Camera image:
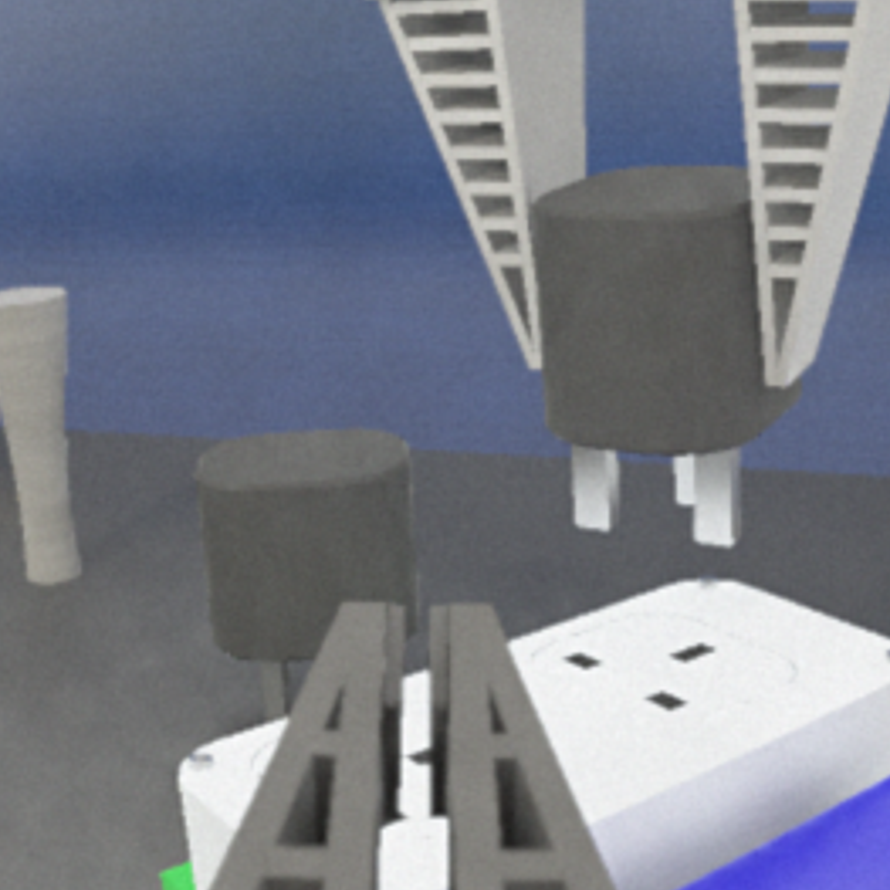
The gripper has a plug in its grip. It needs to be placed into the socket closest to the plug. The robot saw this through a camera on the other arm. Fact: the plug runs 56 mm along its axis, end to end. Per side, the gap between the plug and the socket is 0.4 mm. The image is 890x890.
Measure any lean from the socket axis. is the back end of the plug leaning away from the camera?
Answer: no
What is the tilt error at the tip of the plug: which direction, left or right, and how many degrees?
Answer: Right, 2°
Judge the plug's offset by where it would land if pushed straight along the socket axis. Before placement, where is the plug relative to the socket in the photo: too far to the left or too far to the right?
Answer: It's too far to the right.
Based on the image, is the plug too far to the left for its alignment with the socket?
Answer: No
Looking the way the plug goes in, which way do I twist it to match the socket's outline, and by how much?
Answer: Clockwise, 23°
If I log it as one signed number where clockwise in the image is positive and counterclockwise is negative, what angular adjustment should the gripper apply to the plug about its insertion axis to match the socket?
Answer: 23°
